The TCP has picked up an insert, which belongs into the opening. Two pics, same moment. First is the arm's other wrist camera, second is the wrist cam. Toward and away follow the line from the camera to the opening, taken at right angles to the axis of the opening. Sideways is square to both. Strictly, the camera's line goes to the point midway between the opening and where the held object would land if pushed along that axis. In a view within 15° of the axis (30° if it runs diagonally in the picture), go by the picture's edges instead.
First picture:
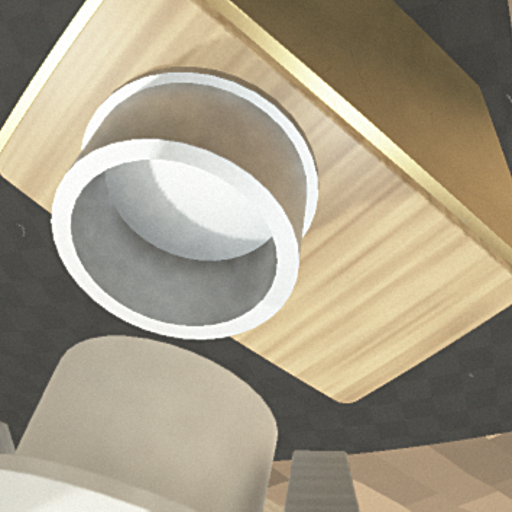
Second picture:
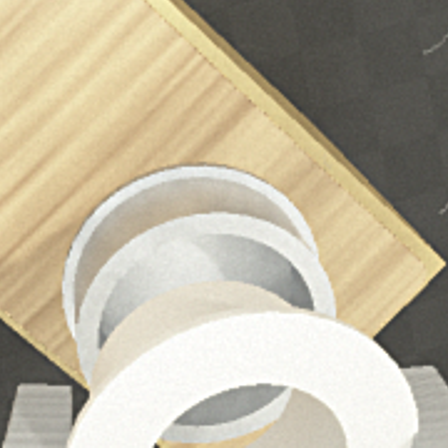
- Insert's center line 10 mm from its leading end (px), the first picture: [144, 471]
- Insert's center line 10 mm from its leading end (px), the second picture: [221, 418]
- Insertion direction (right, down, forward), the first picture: [0.02, -0.54, 0.84]
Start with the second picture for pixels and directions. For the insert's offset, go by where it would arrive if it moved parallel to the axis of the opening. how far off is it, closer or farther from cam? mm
closer, 6.9 mm
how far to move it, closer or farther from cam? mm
farther, 6.9 mm
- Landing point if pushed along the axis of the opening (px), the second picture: [182, 304]
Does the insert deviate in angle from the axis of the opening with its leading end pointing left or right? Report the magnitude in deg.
4° left
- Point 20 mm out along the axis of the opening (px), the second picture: [226, 388]
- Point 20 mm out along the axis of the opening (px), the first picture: [140, 337]
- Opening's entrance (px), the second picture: [208, 333]
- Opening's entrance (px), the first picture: [170, 251]
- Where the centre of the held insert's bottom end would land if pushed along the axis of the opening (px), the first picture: [201, 278]
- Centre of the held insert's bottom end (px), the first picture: [164, 413]
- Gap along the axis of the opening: 29.2 mm
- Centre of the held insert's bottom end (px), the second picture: [206, 385]
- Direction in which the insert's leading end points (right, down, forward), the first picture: [0.09, -0.54, 0.84]
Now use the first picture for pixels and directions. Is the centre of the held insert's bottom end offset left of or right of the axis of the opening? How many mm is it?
6.5 mm right
